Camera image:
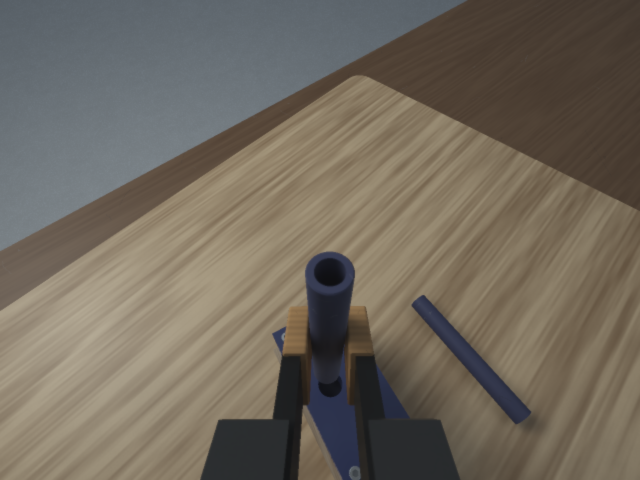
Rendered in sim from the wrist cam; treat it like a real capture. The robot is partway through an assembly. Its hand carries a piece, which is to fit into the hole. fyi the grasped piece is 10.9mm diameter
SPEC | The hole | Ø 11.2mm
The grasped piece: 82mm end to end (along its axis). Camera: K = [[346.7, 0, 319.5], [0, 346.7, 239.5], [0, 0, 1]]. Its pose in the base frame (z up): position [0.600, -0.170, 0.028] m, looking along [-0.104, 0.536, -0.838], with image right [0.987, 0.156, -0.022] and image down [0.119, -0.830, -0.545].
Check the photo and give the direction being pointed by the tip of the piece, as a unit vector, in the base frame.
[-0.01, -0.03, -1.00]
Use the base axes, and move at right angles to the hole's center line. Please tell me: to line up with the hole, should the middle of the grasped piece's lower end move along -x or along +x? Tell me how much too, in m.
0.0018 m +x
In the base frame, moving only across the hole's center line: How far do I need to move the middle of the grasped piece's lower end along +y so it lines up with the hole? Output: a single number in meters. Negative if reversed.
-0.0014
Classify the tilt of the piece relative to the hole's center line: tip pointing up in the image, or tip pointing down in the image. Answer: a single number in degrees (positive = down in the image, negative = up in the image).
1
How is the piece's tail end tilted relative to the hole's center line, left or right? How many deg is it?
1° right
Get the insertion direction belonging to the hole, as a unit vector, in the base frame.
[0.00, 0.00, -1.00]
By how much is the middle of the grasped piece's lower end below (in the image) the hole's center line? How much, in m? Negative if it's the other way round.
-0.0017
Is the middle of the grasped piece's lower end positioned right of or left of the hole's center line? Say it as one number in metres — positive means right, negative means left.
-0.0015
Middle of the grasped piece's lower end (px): (326, 369)
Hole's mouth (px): (330, 384)
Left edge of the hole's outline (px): (318, 384)
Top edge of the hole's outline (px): (330, 371)
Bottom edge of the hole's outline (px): (330, 397)
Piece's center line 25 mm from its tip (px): (327, 351)
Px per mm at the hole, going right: 2.2
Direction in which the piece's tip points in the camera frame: [0.01, 0.57, 0.82]
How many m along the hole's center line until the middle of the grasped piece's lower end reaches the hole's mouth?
Hard to tell when looking along the axis: about 0.0100 to 0.0290 m. A side view would help.
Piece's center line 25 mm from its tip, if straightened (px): (326, 353)
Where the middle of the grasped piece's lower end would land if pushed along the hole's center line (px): (327, 380)
